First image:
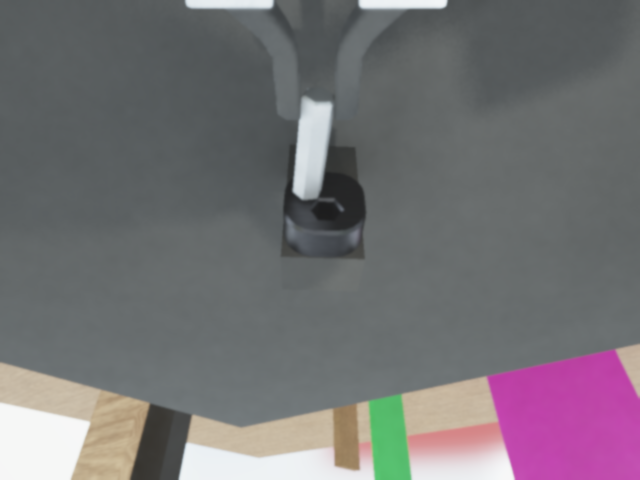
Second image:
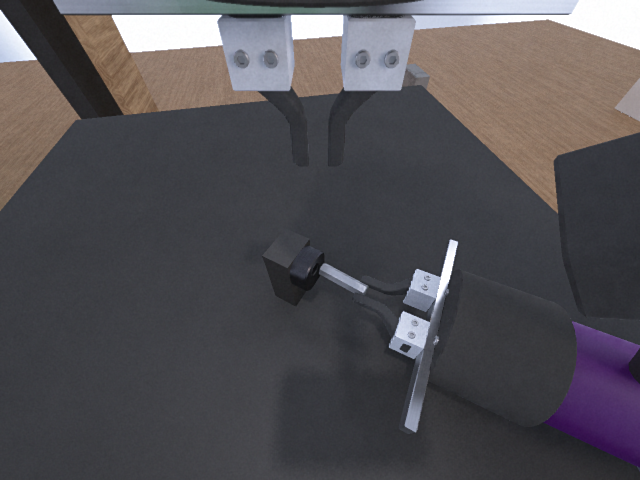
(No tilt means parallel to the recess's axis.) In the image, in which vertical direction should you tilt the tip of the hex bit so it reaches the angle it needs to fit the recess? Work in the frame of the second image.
Down
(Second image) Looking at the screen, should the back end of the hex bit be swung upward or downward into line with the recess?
upward
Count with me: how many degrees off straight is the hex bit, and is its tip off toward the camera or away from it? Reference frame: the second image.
2 degrees, away from the camera.
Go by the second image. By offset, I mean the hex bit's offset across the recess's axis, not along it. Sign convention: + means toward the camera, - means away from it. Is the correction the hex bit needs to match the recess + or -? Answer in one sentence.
The correction is +.
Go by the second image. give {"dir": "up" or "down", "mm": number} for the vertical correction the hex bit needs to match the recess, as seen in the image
{"dir": "down", "mm": 2.6}
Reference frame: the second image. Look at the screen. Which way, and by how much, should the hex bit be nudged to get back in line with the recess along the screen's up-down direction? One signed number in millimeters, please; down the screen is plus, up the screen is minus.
+2.6 mm
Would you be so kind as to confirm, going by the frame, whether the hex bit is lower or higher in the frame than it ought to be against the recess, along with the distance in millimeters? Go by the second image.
Higher, 2.6 mm
